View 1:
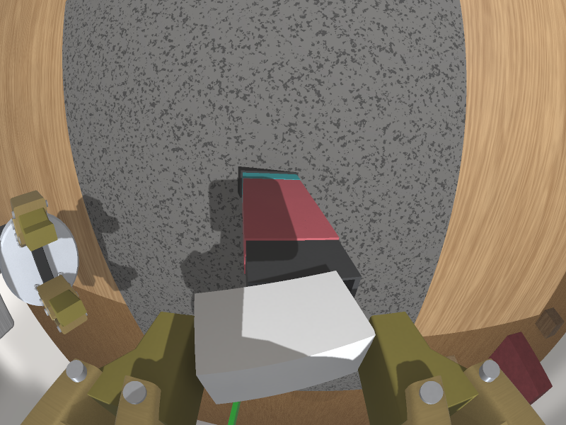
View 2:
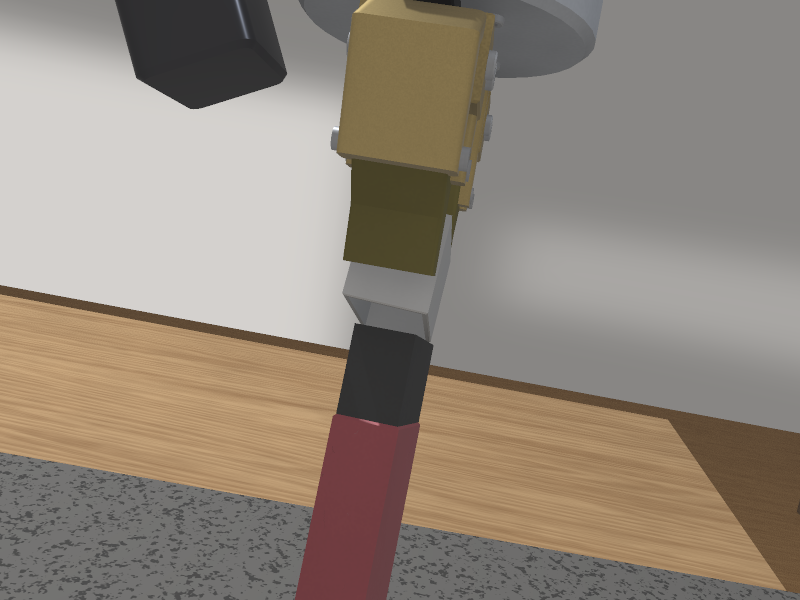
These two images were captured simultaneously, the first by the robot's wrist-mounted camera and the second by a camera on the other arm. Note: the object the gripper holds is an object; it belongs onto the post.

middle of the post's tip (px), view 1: (304,298)
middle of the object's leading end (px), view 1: (269,306)
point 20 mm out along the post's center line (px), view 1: (322,355)
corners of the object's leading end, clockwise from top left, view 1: (194,292), (335,269), (327,313), (209,334)
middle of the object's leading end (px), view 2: (390,320)
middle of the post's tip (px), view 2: (397,334)
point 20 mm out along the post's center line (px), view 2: (412,258)
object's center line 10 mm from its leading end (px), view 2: (400,281)
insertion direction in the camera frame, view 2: [-0.20, 0.98, -0.10]
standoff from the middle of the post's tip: 2.4 mm
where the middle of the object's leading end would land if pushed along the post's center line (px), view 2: (388,330)
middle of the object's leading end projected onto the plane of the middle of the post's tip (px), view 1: (268,300)

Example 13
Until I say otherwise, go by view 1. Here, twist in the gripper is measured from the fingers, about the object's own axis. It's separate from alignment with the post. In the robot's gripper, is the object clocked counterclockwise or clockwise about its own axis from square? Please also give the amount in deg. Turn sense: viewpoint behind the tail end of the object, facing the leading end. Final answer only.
0 deg

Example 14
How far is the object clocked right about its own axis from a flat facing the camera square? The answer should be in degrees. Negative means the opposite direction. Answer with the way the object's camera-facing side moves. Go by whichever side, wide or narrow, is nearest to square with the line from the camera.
9

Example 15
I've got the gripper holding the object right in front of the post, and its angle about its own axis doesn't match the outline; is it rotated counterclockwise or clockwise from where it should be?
It's rotated 5° counterclockwise from where it should be.

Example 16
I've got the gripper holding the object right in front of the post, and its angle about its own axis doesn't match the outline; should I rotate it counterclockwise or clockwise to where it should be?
Rotate it 5° clockwise.

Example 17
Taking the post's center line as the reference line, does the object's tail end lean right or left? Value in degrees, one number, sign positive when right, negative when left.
5

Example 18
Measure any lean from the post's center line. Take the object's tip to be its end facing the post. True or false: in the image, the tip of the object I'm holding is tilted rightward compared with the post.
False

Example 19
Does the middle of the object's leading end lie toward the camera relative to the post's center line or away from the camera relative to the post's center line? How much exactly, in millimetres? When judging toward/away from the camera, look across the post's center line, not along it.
toward, 3.0 mm

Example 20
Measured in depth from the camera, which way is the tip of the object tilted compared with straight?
Toward the camera

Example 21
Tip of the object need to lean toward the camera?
No

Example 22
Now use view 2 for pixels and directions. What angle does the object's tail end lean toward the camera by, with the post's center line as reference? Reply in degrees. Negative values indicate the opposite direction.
-6

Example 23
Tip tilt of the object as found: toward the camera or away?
As found, the tip is tilted 6° toward the camera.
